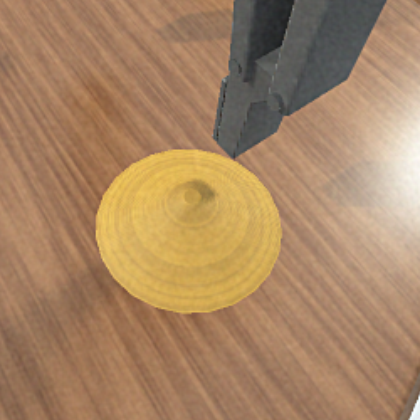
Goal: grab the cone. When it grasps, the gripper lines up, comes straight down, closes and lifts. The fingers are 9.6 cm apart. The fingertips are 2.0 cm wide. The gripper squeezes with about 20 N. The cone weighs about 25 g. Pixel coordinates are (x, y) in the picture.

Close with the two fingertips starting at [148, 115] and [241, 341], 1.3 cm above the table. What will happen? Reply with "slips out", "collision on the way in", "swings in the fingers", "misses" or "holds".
slips out
